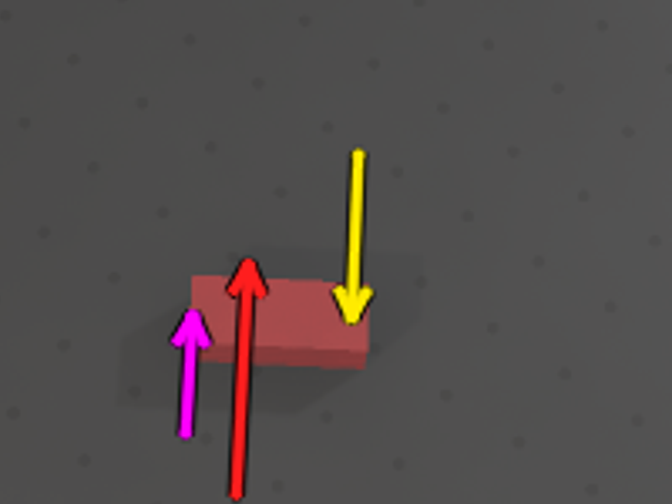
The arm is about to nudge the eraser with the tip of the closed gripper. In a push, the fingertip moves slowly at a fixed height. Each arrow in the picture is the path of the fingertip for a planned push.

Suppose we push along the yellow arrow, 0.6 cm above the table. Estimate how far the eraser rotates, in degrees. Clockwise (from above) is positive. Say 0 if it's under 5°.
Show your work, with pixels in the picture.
The push goes from (358, 154) to (351, 318).
In the picture, it goes mostly down.
The center of mass is at (279, 322).
The push's line passes right of the center of mass.
Pushing down, right of the center of mass, turns it clockwise.
Answer: 41
